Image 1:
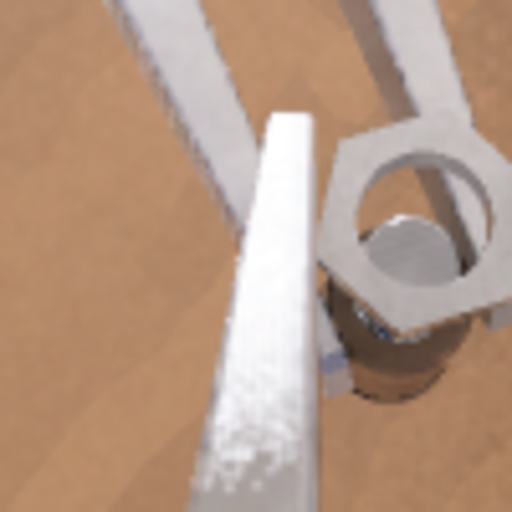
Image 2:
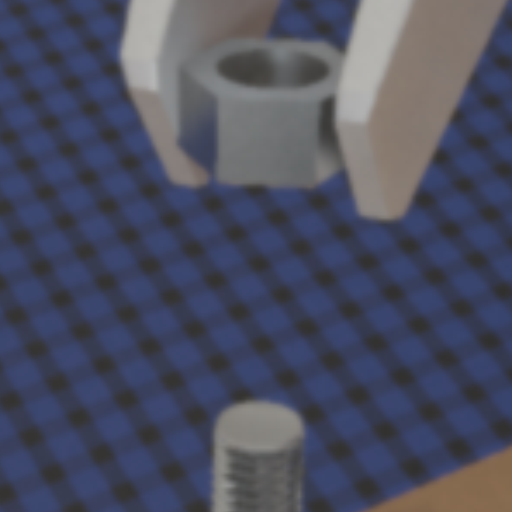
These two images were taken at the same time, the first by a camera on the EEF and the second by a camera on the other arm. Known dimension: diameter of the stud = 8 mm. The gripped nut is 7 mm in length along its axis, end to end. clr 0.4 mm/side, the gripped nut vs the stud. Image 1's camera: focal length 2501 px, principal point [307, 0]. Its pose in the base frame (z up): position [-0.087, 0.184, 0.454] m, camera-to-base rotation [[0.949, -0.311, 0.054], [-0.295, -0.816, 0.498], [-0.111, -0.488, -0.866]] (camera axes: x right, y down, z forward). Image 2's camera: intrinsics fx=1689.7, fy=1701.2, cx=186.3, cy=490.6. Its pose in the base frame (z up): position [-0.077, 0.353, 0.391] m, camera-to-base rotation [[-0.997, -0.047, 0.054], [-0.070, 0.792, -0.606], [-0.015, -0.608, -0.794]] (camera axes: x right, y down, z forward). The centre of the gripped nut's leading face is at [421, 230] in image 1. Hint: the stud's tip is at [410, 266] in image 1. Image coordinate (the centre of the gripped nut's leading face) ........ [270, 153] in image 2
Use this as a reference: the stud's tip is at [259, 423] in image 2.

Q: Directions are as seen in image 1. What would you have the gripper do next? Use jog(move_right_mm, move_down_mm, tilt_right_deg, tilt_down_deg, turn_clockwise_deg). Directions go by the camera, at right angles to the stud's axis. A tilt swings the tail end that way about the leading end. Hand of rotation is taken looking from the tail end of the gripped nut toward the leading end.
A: jog(0.0, 0.0, 0, 0, 0)
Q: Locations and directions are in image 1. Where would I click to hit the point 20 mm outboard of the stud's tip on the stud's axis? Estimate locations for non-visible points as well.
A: [418, 238]
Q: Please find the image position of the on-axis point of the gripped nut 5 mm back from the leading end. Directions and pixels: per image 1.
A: [423, 222]
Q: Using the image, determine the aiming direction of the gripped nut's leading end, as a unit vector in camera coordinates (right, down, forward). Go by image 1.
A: [0.01, 0.20, 0.98]
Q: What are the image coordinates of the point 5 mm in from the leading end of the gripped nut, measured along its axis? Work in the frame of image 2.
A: [272, 91]
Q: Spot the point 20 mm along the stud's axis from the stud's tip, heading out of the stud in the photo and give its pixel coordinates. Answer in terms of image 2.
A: [267, 208]
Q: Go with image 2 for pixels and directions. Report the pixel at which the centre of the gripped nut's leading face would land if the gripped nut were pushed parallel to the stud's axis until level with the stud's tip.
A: [259, 423]
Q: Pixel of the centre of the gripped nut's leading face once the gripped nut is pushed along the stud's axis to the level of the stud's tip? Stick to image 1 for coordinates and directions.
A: [410, 266]
